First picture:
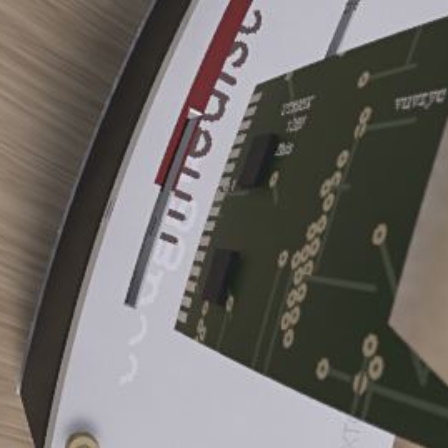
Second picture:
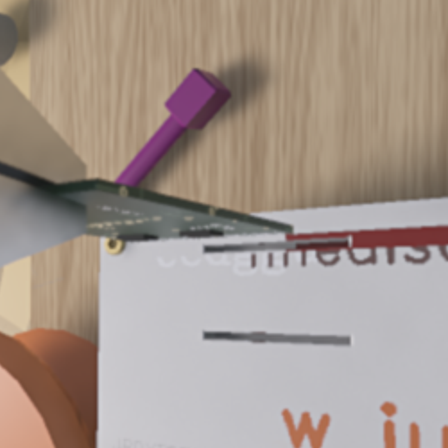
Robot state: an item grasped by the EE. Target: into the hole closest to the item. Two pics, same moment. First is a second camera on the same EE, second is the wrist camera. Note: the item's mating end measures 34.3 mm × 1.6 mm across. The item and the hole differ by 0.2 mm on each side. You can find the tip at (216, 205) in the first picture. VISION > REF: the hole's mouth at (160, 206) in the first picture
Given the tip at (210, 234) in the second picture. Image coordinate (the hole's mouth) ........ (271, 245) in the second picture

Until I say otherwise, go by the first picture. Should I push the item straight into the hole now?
Yes. It's lined up and straight, so guide it straight in.
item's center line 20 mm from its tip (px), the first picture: (279, 203)
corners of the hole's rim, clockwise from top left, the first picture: (190, 110), (199, 115), (135, 306), (124, 303)
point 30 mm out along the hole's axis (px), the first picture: (216, 204)
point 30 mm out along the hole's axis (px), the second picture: (209, 233)
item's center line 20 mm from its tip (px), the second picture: (158, 225)
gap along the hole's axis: 29.8 mm
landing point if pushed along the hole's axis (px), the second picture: (271, 246)
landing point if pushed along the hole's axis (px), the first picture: (161, 206)
